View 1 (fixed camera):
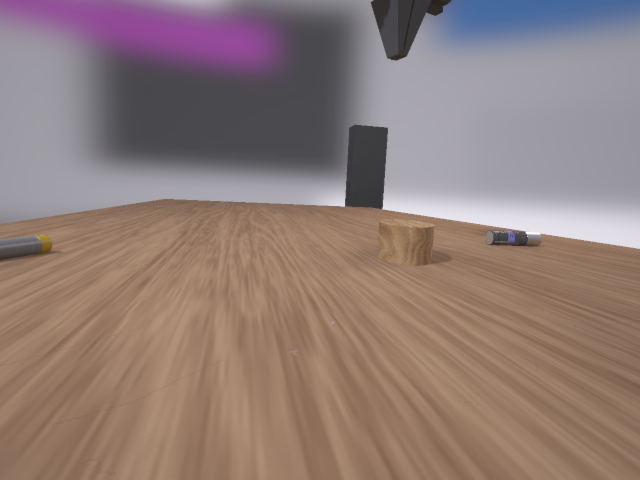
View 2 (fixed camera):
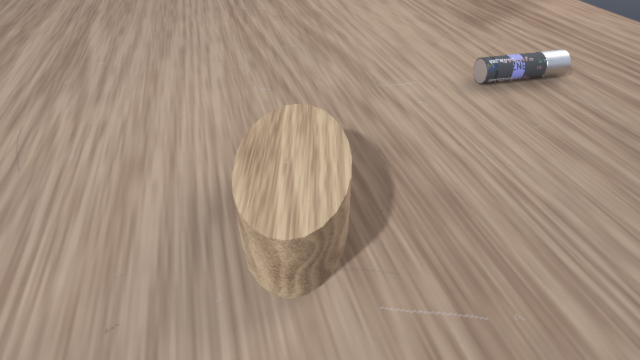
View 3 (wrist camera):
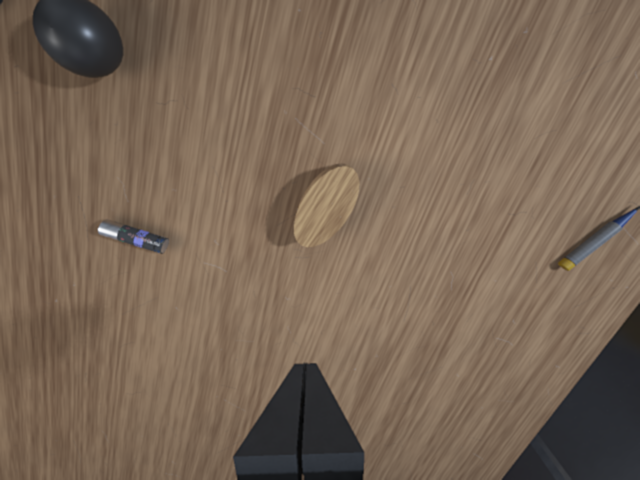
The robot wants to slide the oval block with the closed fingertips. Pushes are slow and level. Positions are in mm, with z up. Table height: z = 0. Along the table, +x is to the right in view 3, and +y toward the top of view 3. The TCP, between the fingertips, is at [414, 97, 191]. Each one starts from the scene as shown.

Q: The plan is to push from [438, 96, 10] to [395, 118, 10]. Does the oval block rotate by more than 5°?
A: Yes

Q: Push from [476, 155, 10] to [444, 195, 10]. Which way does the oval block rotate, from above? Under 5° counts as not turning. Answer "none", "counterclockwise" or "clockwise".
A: counterclockwise

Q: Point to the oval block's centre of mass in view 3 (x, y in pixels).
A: [325, 205]

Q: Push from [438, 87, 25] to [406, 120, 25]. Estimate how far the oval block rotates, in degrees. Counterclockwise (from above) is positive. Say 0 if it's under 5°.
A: -29

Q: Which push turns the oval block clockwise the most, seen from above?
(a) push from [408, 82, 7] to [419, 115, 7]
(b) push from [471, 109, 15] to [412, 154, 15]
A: (b)

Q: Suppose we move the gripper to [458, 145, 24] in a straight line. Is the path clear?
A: No

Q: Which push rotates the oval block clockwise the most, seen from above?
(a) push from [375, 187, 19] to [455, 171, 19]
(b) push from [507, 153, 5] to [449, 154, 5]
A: (a)
